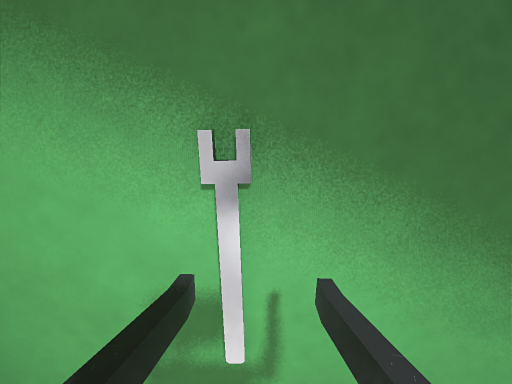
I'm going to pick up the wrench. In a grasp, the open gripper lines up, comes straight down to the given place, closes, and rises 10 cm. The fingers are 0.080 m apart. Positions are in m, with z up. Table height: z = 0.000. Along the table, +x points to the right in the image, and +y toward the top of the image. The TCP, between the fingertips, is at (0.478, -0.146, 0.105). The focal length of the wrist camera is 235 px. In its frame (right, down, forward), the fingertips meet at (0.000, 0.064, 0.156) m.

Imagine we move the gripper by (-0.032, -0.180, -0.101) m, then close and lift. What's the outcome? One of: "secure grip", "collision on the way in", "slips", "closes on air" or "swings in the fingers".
closes on air

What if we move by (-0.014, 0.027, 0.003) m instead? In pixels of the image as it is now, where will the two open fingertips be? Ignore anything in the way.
(169, 252) and (297, 255)

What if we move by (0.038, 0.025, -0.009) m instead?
(252, 246) and (372, 250)

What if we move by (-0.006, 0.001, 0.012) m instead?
(179, 298) and (309, 302)

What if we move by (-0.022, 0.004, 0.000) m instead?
(161, 281) and (282, 285)
